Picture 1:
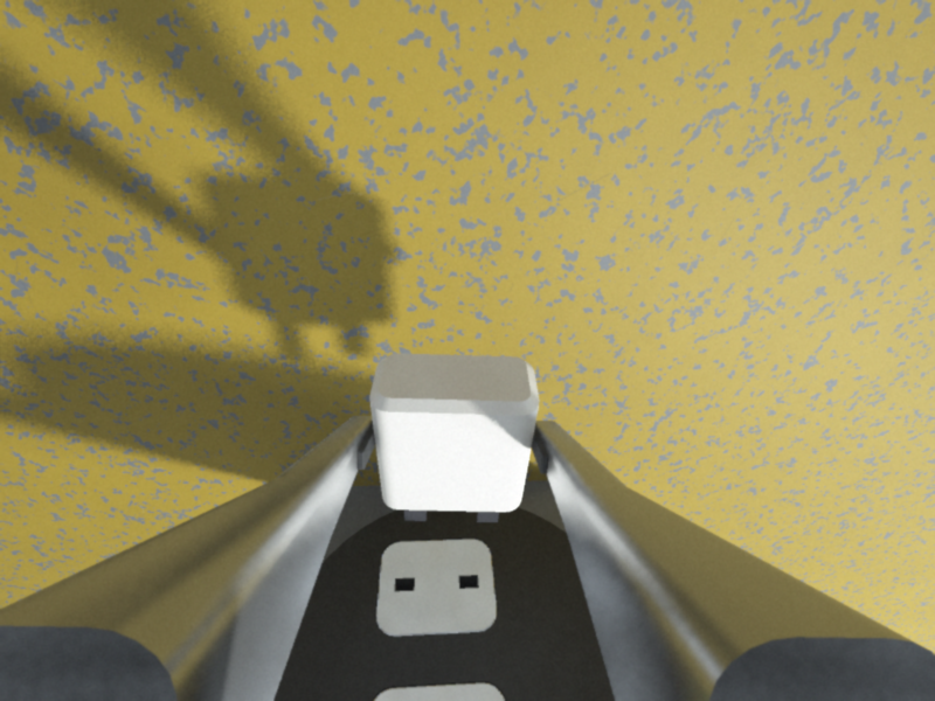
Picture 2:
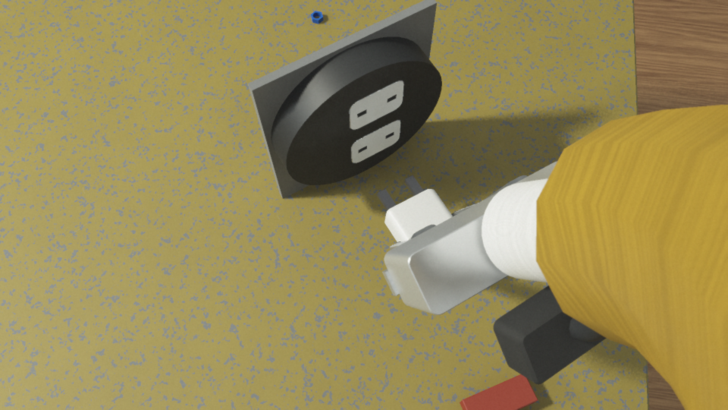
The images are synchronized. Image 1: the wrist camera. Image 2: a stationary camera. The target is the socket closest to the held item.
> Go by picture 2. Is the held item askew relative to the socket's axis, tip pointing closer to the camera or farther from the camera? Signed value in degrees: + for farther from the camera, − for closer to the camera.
0
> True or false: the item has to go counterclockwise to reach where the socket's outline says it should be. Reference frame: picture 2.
True.
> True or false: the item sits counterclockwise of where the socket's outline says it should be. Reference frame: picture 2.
False.
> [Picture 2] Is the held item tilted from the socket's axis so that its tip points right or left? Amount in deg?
0°
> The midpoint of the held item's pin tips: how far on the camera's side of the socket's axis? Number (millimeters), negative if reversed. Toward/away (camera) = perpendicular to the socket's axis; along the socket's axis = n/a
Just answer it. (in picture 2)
-3.6
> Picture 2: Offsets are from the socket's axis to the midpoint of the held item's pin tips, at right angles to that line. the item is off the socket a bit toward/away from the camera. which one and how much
away, 3.6 mm
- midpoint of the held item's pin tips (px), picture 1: (451, 516)
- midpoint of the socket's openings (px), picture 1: (436, 583)
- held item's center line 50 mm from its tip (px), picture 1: (454, 401)
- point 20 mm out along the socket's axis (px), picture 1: (436, 553)
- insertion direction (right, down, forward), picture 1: [-0.04, 0.78, 0.63]
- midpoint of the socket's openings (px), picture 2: (376, 142)
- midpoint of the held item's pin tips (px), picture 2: (394, 184)
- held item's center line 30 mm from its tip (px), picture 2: (418, 219)
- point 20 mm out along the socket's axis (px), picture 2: (391, 164)
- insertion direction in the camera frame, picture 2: [-0.51, -0.78, 0.36]
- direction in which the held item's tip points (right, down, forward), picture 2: [-0.51, -0.78, 0.36]
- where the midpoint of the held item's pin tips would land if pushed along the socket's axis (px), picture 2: (370, 149)
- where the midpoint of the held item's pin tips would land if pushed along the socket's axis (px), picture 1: (450, 567)
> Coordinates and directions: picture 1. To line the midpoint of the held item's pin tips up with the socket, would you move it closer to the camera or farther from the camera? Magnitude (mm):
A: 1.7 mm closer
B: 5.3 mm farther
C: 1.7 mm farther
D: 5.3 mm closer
D
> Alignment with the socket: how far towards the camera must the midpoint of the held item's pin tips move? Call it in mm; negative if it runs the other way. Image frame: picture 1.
5.3
